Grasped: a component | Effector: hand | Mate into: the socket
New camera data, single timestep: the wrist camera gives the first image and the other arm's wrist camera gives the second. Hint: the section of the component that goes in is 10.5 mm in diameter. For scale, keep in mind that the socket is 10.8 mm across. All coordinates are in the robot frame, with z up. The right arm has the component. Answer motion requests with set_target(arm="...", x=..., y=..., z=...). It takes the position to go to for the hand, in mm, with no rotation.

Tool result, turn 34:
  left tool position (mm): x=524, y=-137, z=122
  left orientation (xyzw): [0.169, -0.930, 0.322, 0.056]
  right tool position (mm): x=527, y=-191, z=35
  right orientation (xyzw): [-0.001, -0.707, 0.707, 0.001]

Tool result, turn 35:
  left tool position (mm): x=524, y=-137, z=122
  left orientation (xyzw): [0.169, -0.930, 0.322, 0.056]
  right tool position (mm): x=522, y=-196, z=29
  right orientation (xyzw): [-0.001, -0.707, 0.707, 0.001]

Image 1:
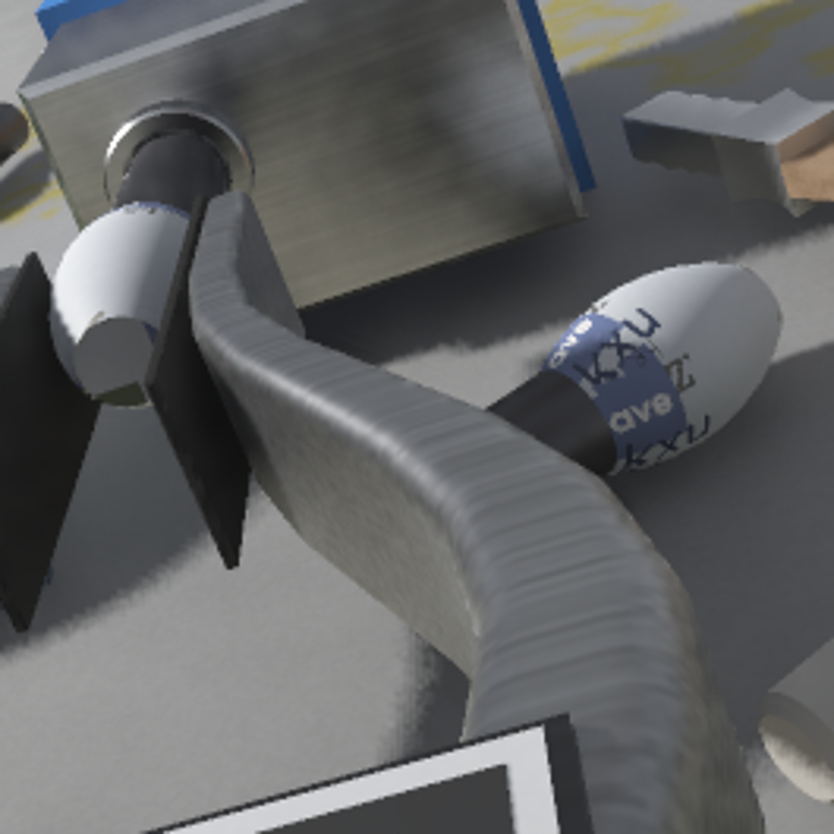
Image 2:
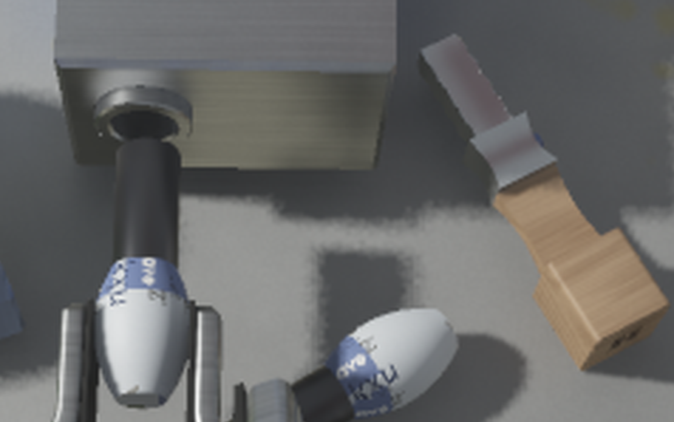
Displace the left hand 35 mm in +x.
set_target(arm="left", x=559, y=-137, z=122)
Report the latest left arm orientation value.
[0.169, -0.930, 0.322, 0.056]
